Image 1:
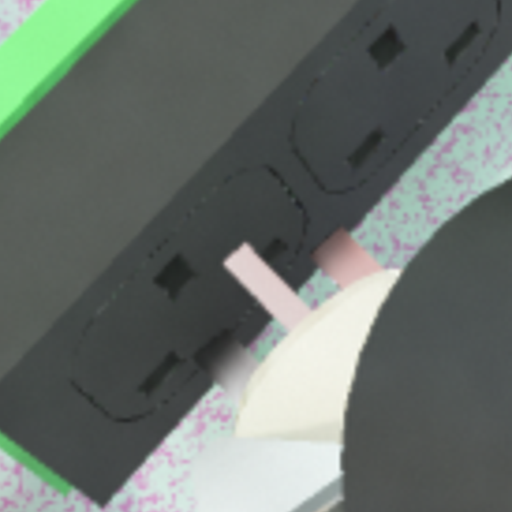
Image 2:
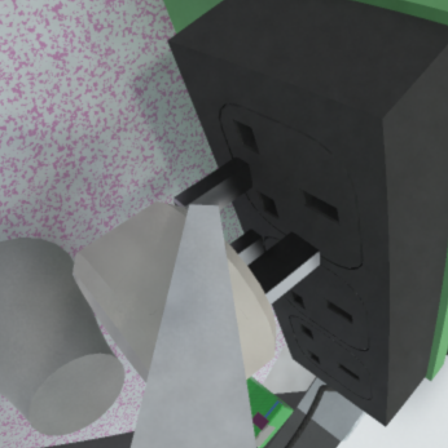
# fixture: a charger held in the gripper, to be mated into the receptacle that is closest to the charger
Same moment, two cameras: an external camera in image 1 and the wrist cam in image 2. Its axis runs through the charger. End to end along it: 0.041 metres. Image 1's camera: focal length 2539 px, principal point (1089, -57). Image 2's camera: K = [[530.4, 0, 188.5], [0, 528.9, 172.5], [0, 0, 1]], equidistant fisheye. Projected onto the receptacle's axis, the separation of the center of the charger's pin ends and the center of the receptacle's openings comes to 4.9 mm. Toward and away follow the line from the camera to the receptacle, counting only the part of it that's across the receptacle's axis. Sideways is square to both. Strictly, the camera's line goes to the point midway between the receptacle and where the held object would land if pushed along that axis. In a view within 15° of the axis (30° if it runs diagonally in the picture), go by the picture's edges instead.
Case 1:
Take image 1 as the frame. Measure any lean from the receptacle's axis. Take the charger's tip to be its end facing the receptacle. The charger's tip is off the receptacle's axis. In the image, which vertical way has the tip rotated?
Up
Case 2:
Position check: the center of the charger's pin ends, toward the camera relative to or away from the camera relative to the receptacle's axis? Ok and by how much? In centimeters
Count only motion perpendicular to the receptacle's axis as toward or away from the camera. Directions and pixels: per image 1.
away, 0.05 cm
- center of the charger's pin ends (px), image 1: (252, 274)
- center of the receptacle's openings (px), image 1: (193, 294)
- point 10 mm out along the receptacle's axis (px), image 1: (243, 332)
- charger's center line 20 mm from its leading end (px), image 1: (342, 366)
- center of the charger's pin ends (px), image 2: (282, 228)
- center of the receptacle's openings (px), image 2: (291, 191)
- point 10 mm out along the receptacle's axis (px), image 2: (259, 224)
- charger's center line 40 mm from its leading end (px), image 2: (126, 341)
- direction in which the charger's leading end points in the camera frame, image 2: [0.79, -0.51, 0.34]
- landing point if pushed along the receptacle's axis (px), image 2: (297, 213)
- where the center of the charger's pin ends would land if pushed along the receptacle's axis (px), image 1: (228, 256)
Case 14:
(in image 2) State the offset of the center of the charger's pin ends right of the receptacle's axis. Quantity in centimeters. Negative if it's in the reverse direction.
0.41
